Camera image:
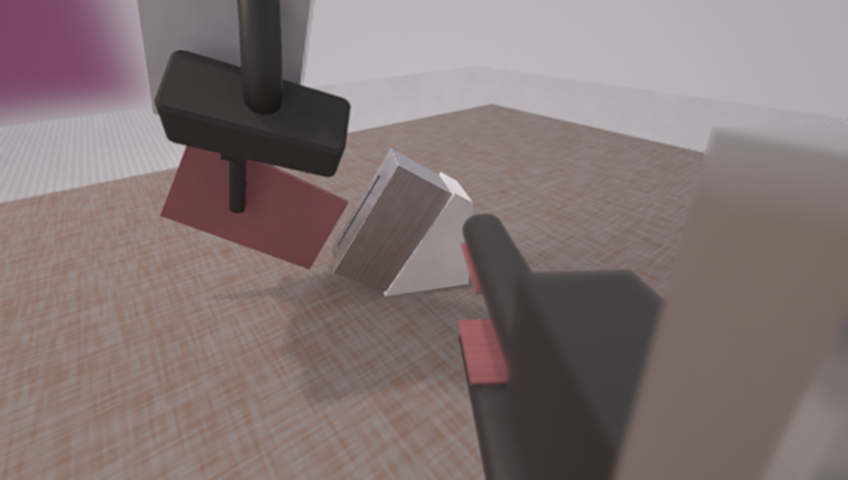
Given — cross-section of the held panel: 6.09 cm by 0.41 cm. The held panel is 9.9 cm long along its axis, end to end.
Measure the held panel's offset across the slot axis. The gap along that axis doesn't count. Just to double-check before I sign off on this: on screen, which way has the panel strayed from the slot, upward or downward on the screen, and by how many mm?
Downward, 22.8 mm

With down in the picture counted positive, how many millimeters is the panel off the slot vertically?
22.8 mm

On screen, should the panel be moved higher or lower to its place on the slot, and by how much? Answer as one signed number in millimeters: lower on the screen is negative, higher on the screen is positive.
+22.8 mm

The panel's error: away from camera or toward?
Away from the camera.
